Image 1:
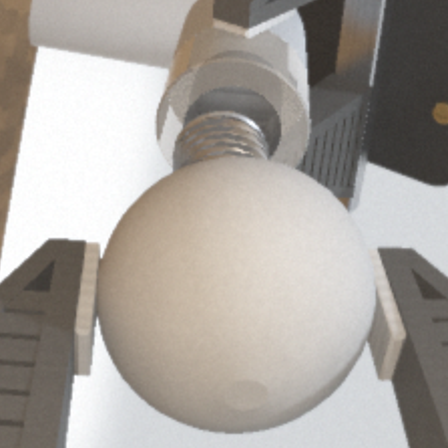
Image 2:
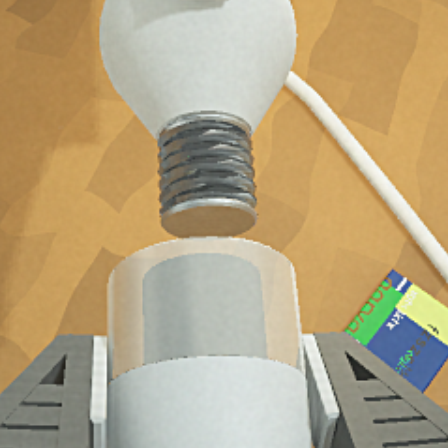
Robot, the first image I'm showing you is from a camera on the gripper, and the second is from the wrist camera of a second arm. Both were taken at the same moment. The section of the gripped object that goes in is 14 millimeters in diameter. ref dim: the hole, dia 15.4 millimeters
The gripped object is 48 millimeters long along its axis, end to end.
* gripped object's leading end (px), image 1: [219, 150]
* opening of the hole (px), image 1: [232, 130]
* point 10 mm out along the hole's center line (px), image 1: [227, 163]
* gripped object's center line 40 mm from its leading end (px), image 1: [240, 343]
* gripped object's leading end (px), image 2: [209, 224]
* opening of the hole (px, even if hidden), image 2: [201, 280]
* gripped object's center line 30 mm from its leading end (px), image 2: [198, 46]
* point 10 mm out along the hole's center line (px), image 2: [198, 215]
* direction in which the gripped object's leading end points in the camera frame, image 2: [0.00, 0.88, -0.48]
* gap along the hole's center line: 9.4 mm
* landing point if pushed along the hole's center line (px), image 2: [212, 285]
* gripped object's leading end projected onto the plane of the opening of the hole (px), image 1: [224, 120]
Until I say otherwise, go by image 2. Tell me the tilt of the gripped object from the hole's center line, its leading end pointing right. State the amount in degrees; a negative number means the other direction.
-1
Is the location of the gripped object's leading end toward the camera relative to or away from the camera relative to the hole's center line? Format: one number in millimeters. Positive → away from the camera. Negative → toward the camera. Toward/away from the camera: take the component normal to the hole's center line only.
1.6
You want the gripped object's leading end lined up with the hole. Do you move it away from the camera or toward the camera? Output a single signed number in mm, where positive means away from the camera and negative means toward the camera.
-1.6
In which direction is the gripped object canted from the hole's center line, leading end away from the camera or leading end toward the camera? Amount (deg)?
away, 8°
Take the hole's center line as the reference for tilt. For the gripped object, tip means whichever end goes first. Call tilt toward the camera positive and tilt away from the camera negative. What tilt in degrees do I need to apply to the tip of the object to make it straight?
+8°
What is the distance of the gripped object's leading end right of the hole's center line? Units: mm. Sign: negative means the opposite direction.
1.4
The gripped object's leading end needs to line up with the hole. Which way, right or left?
left
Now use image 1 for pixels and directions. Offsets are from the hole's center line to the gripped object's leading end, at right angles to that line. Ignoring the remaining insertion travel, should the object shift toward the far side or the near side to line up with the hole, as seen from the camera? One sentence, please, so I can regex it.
It should shift toward the far side.
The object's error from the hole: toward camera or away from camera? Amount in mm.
Toward camera, 1.6 mm.
